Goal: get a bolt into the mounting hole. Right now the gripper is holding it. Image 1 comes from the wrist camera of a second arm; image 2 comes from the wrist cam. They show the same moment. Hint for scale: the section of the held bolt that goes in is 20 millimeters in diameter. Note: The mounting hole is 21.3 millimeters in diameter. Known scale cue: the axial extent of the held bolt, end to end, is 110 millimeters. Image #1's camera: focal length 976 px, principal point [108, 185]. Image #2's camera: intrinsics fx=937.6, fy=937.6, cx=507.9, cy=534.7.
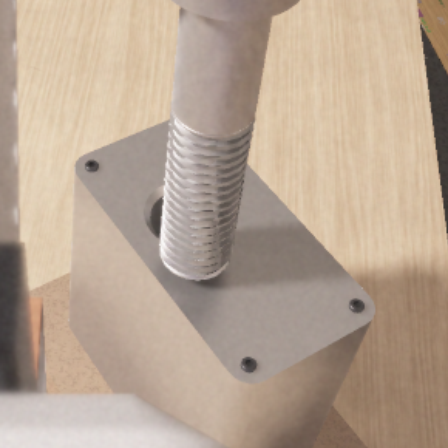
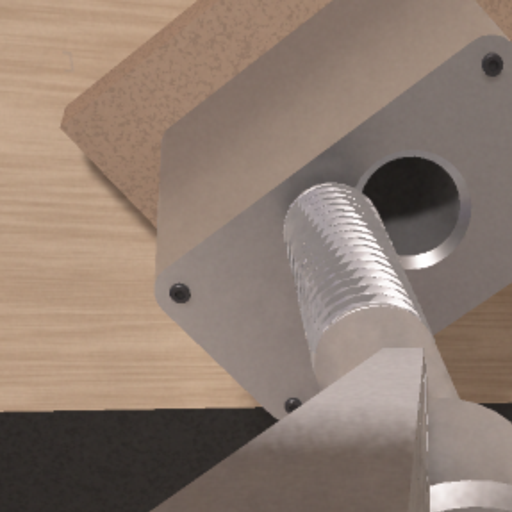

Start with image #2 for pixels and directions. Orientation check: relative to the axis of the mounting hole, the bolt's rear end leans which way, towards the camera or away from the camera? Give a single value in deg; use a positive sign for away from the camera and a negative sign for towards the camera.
-2
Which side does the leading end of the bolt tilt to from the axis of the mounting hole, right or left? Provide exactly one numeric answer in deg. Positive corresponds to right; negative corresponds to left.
-2
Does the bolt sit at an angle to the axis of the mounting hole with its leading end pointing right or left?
Left
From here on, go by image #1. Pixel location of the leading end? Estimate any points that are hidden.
[194, 252]
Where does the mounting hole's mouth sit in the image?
[187, 214]
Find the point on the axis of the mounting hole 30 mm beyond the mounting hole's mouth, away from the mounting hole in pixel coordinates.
[201, 141]
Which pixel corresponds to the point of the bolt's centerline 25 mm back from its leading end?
[202, 191]
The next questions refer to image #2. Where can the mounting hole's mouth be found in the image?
[411, 212]
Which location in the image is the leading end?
[332, 230]
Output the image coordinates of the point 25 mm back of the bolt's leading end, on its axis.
[350, 283]
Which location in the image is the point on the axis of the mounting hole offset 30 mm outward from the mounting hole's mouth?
[440, 279]
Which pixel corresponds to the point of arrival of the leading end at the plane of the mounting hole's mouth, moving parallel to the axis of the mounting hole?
[330, 221]
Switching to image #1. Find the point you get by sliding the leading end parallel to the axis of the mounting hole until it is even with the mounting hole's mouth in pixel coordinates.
[193, 262]
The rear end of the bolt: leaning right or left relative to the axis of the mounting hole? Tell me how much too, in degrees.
2° left
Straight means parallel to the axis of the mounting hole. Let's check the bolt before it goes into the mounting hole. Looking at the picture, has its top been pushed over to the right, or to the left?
Left
